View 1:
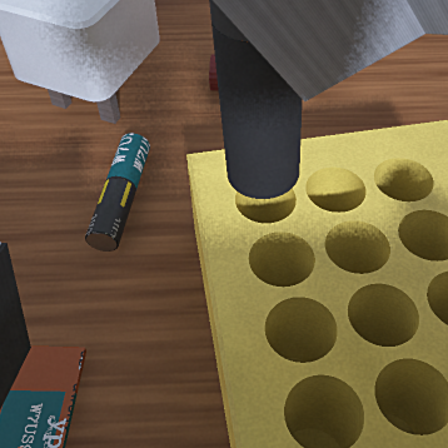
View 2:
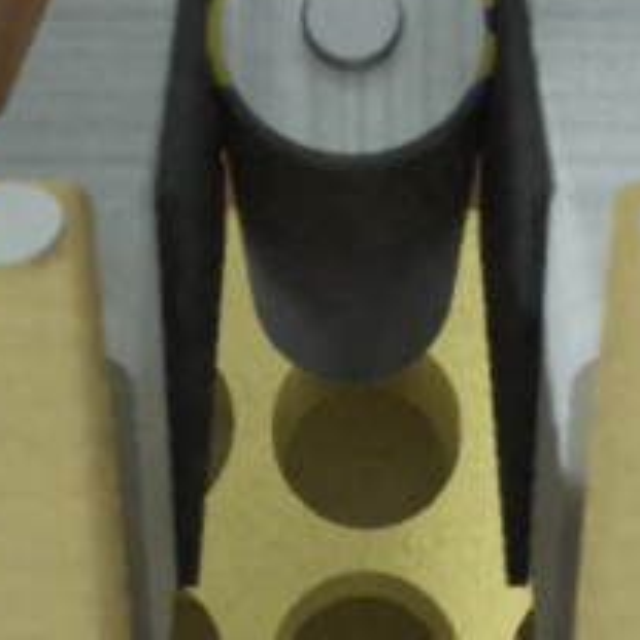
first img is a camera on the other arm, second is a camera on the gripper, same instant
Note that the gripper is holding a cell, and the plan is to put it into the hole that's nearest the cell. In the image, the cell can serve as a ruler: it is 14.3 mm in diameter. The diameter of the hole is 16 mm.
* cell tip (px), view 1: [263, 172]
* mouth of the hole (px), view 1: [281, 258]
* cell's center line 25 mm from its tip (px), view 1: [259, 70]
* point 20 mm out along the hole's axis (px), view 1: [285, 205]
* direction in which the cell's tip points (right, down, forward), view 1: [0.03, 0.65, 0.76]
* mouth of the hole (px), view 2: [367, 426]
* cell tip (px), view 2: [352, 279]
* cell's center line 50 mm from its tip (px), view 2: [352, 24]
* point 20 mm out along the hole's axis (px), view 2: [369, 389]
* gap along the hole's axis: 33 mm
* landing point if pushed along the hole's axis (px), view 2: [351, 359]
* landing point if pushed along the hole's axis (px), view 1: [260, 266]
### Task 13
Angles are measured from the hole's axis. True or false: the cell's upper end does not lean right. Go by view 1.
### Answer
true
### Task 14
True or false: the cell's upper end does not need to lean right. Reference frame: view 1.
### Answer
false
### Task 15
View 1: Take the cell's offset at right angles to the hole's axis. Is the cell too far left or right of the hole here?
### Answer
left
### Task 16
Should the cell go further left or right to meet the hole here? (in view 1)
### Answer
right
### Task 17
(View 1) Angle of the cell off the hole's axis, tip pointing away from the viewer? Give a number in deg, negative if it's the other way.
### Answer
1
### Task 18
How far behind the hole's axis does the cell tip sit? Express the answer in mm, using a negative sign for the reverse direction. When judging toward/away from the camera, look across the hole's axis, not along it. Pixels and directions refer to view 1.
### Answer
-3
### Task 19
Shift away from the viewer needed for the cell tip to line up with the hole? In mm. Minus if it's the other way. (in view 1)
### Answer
3
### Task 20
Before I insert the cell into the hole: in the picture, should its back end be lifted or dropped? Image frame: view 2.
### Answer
Dropped
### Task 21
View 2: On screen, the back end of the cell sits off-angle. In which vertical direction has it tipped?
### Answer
Up
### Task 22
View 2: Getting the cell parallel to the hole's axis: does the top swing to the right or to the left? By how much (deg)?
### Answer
0°
